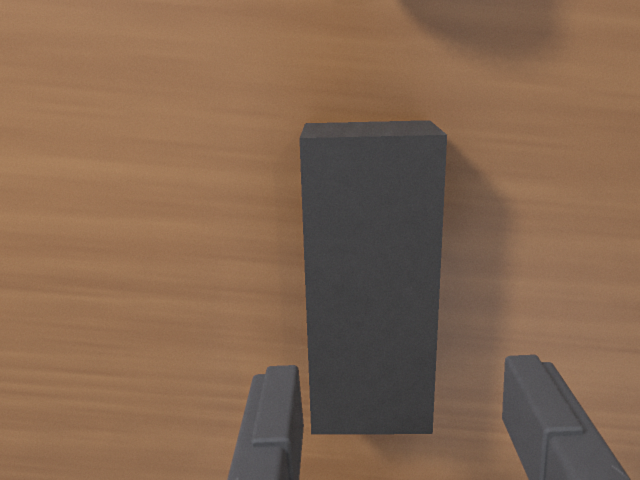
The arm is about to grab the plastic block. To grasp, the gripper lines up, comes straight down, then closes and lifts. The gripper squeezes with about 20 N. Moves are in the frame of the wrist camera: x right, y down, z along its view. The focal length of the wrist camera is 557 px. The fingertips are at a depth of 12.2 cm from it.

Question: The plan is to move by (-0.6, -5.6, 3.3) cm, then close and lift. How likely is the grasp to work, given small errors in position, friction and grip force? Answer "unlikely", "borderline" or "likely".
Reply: borderline

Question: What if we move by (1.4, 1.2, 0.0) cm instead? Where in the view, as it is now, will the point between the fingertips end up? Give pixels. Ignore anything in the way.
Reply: (463, 449)

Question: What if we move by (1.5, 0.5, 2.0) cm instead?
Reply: (449, 391)

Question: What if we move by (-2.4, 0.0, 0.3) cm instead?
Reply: (292, 388)
